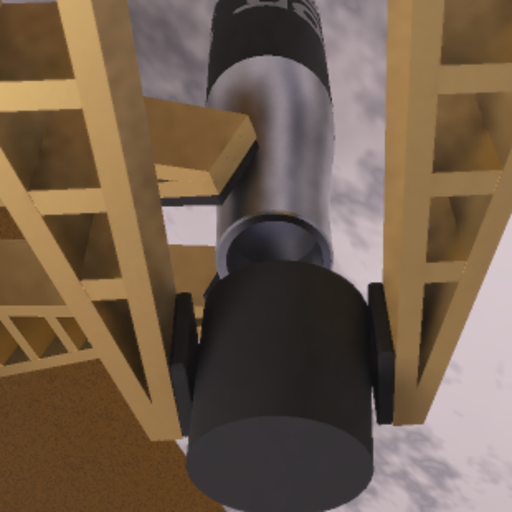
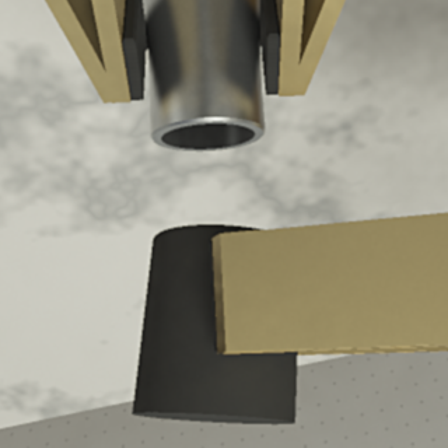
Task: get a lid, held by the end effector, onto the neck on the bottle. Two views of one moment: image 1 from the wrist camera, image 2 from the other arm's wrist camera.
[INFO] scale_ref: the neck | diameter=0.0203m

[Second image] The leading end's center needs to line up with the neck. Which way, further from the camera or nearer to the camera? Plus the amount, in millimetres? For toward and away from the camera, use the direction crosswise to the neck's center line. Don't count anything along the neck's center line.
Nearer, 2.4 mm
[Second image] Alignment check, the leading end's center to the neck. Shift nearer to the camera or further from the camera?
Nearer
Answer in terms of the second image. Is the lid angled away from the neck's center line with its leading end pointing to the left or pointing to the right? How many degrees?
Right, 7 degrees
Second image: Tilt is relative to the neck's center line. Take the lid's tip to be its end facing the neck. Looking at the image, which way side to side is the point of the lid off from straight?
Right
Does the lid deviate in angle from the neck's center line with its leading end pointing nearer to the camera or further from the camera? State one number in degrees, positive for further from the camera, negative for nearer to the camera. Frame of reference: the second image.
6
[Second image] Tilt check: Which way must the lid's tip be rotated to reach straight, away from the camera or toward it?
The tip must be rotated 6° toward the camera.
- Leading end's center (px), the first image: (287, 318)
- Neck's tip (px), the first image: (274, 262)
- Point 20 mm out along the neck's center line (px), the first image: (277, 338)
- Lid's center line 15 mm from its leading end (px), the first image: (283, 395)
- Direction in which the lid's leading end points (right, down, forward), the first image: [-0.02, -0.80, 0.60]
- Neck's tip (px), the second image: (208, 137)
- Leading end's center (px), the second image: (227, 244)
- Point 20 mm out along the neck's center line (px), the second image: (213, 251)
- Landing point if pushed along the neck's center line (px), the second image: (221, 140)
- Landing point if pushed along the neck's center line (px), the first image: (283, 247)
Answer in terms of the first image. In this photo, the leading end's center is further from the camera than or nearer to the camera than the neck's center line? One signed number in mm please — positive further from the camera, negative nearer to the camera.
-2.9
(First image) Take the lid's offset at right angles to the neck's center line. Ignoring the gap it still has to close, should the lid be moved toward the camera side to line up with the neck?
No
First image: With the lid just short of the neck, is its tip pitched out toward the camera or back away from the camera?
Out toward the camera
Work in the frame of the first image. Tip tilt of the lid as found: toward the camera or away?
As found, the tip is tilted 9° toward the camera.
